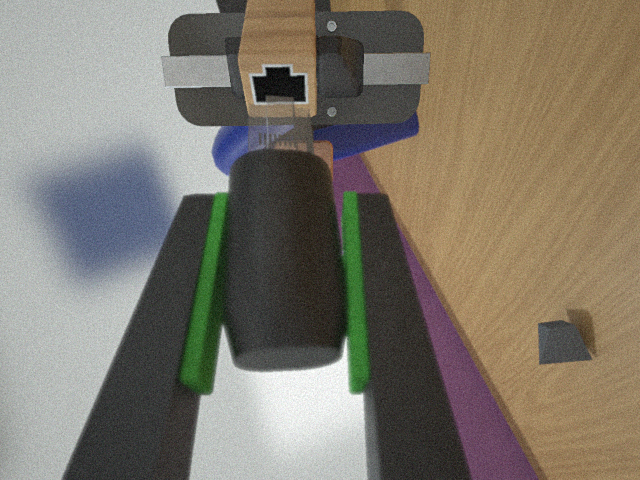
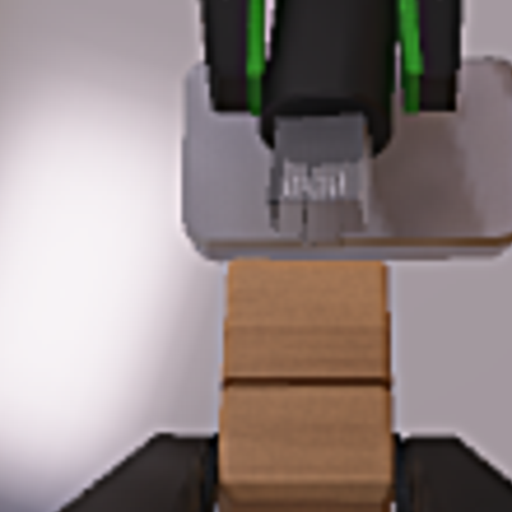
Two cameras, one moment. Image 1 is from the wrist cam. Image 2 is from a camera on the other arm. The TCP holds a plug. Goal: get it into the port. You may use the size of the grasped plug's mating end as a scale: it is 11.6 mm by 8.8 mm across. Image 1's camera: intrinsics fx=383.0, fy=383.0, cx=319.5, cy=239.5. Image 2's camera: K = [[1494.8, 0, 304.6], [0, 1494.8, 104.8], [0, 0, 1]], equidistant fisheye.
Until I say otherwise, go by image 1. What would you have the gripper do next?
Tilt the plug's back end 4 degrees to the left, pivoting on its tip. Twist it 9 degrees anticlockwise, as seen from its back end. Move the plug 0.68 cm away from the viewer. Then push it straight in.
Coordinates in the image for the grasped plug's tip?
(278, 119)
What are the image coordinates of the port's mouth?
(279, 89)
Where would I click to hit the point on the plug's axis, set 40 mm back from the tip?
(286, 306)
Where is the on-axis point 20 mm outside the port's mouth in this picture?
(276, 148)
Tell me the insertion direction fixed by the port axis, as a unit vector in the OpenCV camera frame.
[-0.02, -0.84, 0.54]
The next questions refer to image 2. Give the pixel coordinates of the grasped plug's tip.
(316, 218)
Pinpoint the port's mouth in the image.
(307, 305)
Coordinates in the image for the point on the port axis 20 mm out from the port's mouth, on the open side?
(308, 176)
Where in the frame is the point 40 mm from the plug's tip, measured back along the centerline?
(336, 8)
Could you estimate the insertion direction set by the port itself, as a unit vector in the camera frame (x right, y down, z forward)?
[-0.01, 0.70, -0.71]
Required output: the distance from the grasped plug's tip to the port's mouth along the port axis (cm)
1.90 cm
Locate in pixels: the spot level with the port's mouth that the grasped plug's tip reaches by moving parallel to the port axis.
(316, 340)
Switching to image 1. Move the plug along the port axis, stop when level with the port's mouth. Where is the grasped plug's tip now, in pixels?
(281, 63)
